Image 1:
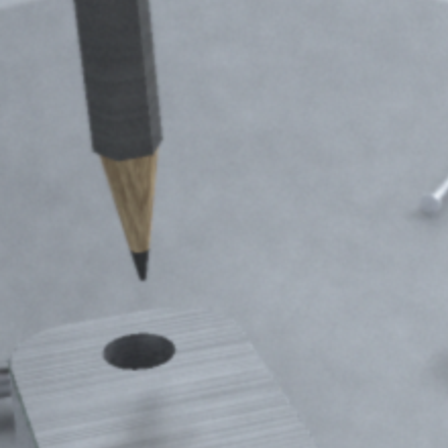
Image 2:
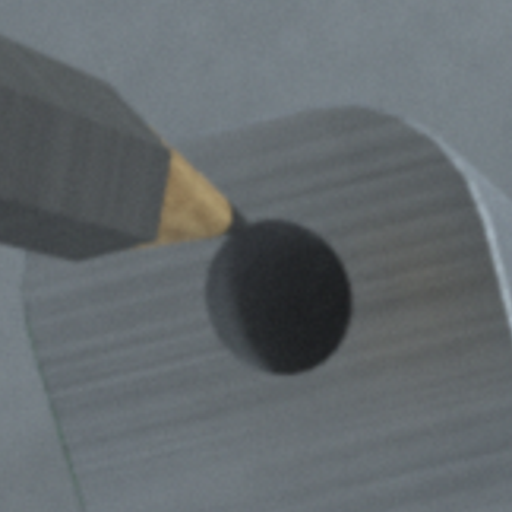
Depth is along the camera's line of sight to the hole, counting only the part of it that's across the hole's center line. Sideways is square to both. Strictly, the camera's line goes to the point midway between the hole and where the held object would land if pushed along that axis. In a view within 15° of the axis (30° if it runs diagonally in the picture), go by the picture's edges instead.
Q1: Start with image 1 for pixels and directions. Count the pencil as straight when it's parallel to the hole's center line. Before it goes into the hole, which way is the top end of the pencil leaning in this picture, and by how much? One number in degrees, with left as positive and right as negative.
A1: 2°

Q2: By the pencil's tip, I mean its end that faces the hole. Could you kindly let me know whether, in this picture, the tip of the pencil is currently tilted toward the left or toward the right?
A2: The tip is tilted toward the right.

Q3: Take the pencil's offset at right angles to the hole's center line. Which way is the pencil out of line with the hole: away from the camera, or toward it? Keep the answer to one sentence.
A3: It is out of line away from the camera.

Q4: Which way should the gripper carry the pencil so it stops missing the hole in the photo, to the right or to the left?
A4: It should carry it to the left.

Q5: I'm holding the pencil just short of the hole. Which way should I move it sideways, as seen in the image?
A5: Left.

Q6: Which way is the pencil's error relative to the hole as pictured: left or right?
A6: Right

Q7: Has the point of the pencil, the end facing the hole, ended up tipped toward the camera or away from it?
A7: Away from it

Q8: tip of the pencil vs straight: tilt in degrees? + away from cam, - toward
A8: +3°

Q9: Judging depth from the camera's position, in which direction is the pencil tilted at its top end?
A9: Toward the camera's position
